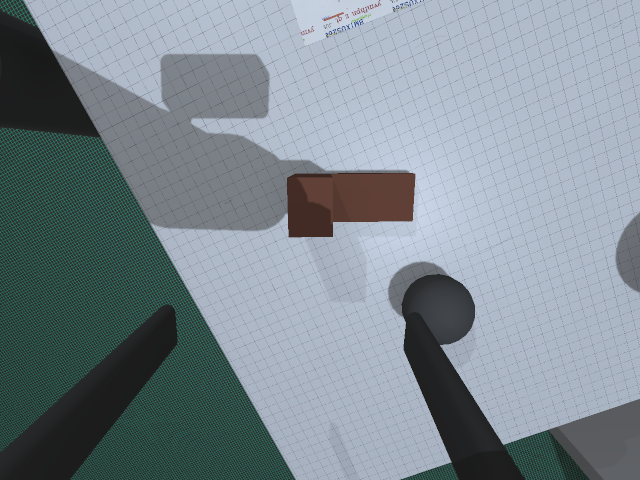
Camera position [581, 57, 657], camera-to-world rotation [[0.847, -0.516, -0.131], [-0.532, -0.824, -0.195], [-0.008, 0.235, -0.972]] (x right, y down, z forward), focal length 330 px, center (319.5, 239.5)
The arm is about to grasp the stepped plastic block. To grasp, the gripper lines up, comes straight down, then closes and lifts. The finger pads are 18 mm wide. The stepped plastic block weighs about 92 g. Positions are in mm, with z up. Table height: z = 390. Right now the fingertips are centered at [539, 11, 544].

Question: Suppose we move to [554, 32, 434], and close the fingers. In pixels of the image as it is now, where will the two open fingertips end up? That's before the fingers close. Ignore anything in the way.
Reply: [245, 212] and [369, 216]

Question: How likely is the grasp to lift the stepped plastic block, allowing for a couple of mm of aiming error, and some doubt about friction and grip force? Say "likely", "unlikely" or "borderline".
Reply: likely
